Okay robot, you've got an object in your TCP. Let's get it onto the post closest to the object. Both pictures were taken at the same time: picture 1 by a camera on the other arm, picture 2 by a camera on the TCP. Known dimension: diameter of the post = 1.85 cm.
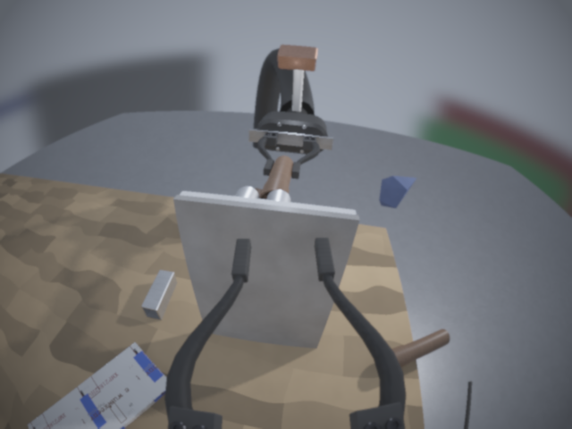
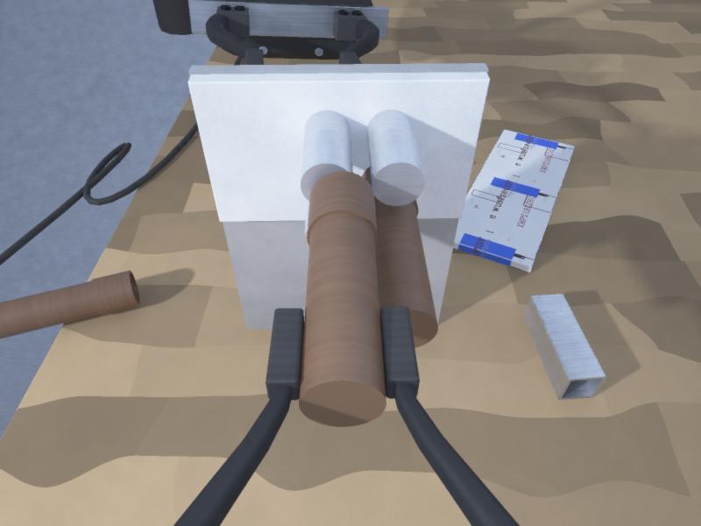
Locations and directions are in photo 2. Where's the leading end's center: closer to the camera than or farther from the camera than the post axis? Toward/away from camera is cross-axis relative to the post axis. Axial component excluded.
farther
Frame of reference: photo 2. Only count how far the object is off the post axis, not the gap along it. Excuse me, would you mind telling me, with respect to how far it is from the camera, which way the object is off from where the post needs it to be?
Too far from the camera
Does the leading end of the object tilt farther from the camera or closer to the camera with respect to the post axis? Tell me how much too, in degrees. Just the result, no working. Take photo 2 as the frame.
1° farther
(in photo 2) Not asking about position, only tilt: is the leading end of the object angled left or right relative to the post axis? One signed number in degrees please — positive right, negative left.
1
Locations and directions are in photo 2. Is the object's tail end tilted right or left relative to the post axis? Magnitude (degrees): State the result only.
1° left
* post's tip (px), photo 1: [278, 200]
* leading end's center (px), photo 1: [272, 202]
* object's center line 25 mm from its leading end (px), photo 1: [276, 188]
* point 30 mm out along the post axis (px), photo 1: [282, 183]
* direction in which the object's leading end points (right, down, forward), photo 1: [-0.10, 0.55, -0.83]
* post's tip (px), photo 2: [327, 186]
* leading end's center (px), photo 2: [342, 198]
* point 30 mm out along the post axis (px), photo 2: [326, 244]
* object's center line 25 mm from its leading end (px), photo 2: [342, 245]
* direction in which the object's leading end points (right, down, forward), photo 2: [-0.01, -0.69, 0.72]
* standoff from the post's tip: 2.1 mm
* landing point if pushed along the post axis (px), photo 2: [342, 194]
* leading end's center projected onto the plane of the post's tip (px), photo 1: [272, 203]
